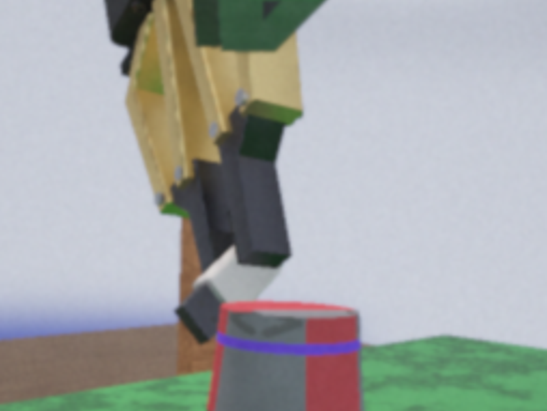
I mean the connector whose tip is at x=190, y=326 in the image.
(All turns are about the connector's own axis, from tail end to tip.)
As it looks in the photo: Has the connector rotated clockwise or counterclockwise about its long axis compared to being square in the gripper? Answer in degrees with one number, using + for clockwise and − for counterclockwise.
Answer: +10

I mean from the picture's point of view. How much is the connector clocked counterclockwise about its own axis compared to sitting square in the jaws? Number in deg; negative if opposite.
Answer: -10

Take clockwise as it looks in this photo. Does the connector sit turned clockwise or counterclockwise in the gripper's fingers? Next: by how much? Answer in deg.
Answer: clockwise, 10°

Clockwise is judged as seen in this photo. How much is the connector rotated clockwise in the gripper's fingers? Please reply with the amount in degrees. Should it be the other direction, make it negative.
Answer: +10
